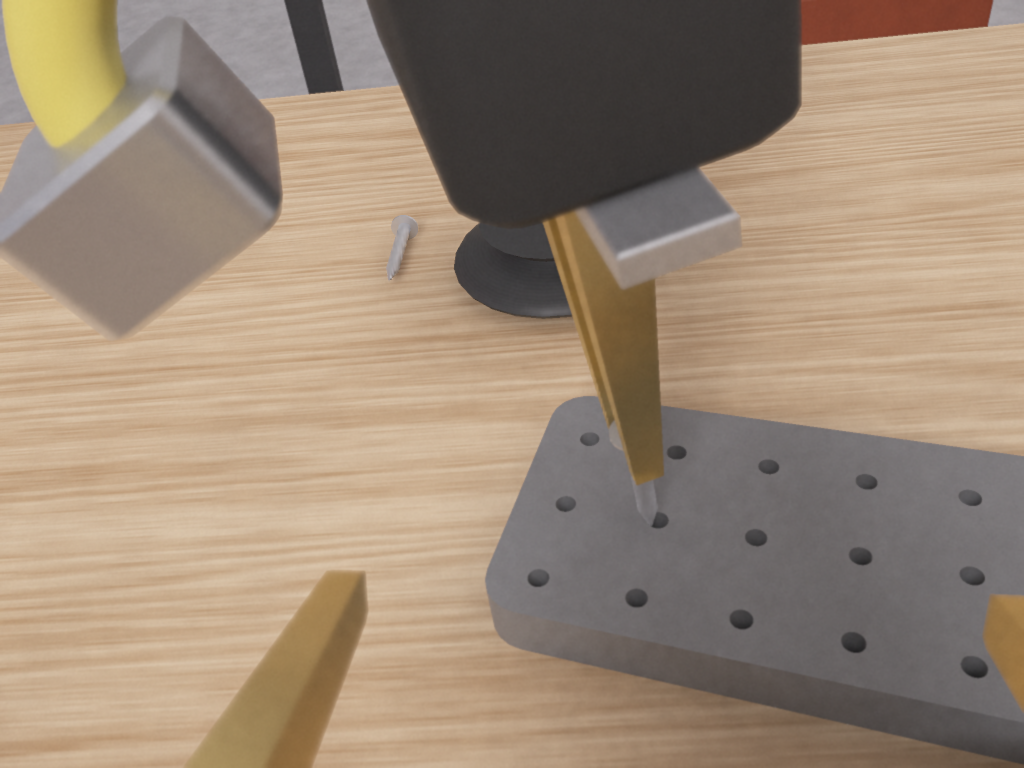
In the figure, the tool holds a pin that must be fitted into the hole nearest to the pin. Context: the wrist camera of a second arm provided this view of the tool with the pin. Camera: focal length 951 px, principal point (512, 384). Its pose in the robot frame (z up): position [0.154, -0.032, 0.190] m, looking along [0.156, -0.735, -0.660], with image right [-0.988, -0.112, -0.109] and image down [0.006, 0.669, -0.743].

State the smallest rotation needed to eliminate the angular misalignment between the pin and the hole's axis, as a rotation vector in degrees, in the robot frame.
[4, -6, 0]
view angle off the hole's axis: 40 deg
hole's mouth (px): (658, 520)
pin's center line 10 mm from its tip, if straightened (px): (650, 499)
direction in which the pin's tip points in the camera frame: [0.21, 0.69, 0.70]

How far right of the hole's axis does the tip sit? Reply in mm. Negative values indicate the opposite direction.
-1.8

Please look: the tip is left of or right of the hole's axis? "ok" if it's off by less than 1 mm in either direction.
left
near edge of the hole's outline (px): (658, 528)

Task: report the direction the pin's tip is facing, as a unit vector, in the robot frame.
[-0.10, -0.08, -0.99]

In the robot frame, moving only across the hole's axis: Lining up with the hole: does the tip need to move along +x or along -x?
-x

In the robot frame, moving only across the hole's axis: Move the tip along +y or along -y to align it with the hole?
-y

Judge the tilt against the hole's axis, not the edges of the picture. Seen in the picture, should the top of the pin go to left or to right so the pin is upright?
right
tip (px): (651, 524)

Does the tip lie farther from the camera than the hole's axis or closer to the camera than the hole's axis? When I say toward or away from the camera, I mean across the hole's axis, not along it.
closer
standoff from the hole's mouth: 0.2 mm
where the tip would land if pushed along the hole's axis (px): (651, 525)
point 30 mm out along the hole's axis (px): (657, 440)

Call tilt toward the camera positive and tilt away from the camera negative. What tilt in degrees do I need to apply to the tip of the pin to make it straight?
+4°

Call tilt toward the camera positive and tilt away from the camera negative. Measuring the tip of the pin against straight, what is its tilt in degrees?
-4°
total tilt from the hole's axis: 7 deg
